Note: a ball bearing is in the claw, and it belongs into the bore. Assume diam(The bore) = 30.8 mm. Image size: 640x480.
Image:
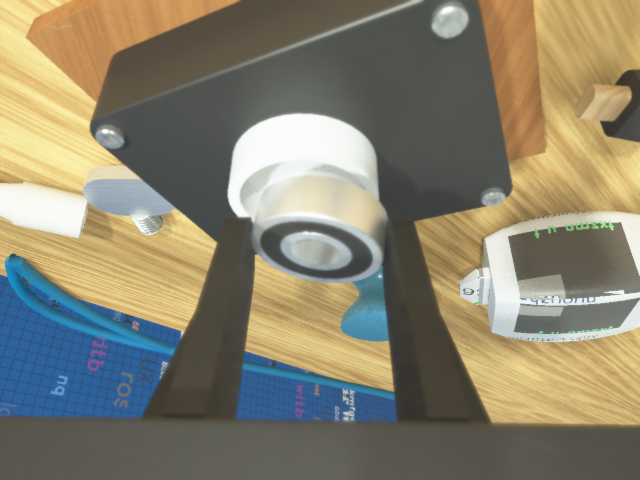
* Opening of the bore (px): (303, 201)
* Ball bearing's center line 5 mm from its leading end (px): (319, 234)
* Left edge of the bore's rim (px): (239, 199)
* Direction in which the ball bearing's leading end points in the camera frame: [0.17, -0.85, 0.50]
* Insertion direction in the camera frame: [0.01, -0.86, 0.51]
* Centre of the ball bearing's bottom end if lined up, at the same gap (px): (303, 220)
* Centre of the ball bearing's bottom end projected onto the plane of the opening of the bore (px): (323, 196)
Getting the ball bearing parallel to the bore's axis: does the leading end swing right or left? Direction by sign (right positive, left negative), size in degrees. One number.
-9
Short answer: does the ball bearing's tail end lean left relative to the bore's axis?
Yes
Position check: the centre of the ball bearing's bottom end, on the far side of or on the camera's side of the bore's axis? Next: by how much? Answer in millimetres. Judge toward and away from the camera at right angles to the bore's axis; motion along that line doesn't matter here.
Camera's side, 2.1 mm
